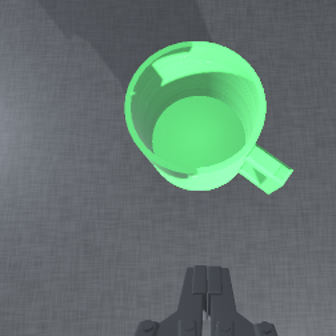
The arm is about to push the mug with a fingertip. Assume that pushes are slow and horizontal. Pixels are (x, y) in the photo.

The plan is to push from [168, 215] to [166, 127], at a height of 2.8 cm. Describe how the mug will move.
It slides, and turns clockwise by about 35° (seen from above).
